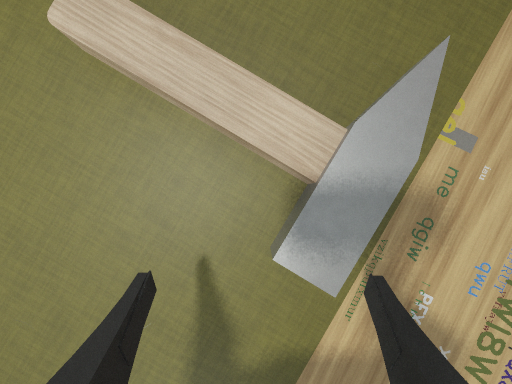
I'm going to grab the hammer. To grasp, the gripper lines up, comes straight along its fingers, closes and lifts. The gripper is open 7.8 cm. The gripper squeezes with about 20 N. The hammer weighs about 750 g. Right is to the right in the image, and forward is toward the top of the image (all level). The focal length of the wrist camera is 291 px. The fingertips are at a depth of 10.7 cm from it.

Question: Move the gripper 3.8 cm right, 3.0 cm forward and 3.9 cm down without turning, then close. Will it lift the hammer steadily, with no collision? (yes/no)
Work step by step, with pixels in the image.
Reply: Open fingertips: (257, 197) and (413, 199)
Their height above the table: 0.8 cm
Way in: clear.
The fingers overlap it by 3.2 cm from their tips.
Width at the pads: 4.9 cm
Once gripped, the pads press on it head-on.
Weight: about 750 g
Center of mass: (339, 174)
The pads can hold that.
Answer: yes
